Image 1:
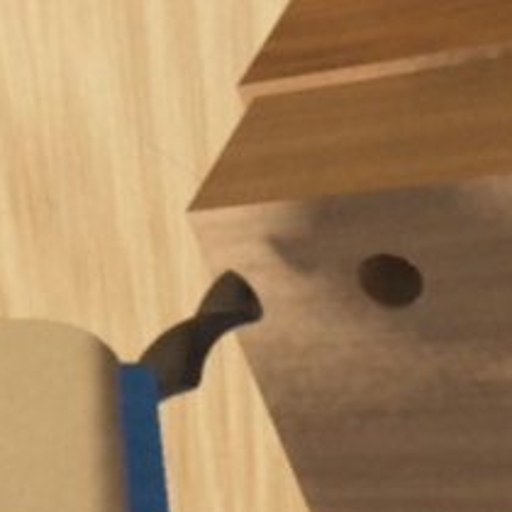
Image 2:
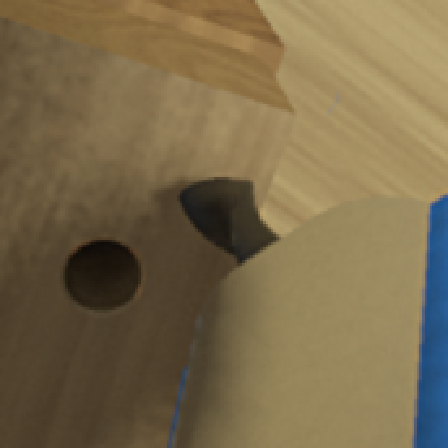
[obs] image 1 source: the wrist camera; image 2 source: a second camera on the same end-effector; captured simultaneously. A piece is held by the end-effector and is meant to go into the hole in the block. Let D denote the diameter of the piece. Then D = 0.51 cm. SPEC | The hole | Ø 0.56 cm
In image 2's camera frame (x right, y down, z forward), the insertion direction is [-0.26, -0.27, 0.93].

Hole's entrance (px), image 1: [389, 282]
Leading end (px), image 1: [243, 294]
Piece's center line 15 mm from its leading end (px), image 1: [169, 371]
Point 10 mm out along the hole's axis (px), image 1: [358, 356]
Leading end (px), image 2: [212, 193]
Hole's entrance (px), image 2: [103, 277]
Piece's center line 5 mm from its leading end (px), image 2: [236, 217]
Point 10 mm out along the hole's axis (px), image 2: [109, 323]
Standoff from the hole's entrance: 6.2 mm
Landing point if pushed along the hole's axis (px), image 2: [204, 169]
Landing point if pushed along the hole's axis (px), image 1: [265, 252]

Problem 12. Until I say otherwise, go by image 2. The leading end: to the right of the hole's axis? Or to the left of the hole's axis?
Right

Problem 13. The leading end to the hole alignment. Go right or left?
Left

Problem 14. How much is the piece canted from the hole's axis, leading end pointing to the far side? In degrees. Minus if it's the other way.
-7

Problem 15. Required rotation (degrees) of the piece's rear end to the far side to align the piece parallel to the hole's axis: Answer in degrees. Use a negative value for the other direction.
-7

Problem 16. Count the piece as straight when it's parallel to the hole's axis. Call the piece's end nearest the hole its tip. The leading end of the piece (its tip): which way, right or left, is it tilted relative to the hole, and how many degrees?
Left, 12°

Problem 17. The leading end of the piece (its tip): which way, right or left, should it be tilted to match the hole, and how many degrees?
Right, 12°

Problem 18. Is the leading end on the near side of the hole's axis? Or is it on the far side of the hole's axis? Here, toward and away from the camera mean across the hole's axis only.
Near side

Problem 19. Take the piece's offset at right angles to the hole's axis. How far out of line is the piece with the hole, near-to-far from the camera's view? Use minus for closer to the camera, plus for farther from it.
-6.4 mm

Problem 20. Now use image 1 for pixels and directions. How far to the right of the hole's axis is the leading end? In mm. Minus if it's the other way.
-10.7

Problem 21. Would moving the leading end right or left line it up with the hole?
Right
